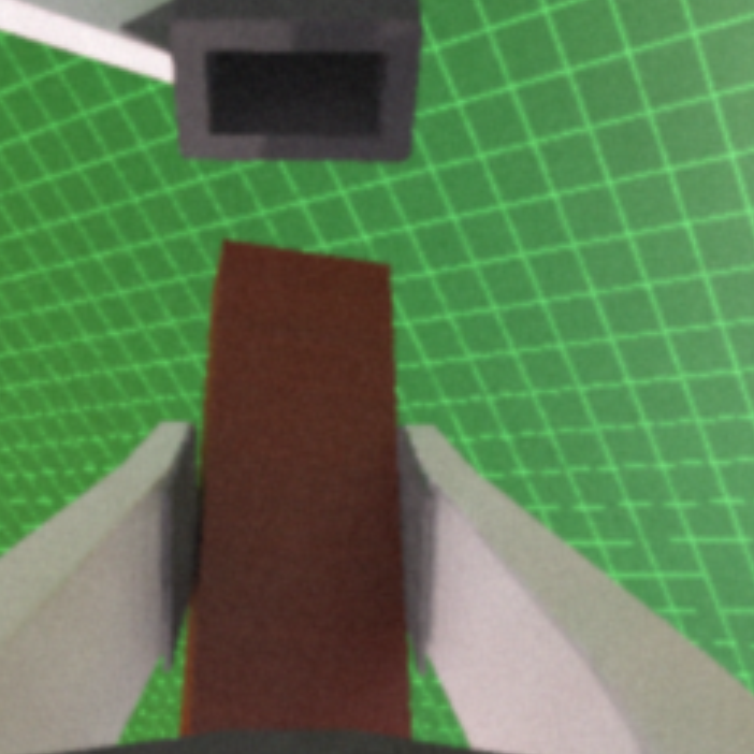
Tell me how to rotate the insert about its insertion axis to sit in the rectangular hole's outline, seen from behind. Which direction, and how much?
Counterclockwise, 11.0 degrees
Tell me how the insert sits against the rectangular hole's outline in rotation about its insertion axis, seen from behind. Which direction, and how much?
Clockwise, 11.0 degrees
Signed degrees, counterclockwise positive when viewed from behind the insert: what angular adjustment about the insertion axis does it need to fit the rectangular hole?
+11.0
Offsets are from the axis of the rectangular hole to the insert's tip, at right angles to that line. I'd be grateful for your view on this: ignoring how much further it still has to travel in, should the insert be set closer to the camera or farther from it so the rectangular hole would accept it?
closer
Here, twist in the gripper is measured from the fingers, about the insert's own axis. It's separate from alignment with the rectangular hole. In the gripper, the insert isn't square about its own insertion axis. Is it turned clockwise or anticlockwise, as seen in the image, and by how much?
clockwise, 11.0°
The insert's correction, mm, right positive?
-1 mm
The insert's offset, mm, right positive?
1 mm
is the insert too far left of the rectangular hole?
no
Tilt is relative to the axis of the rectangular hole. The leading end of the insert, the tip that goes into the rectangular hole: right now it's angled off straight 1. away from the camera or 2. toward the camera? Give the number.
2
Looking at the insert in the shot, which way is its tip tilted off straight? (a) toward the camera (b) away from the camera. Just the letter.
a
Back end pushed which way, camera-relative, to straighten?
Toward the camera.
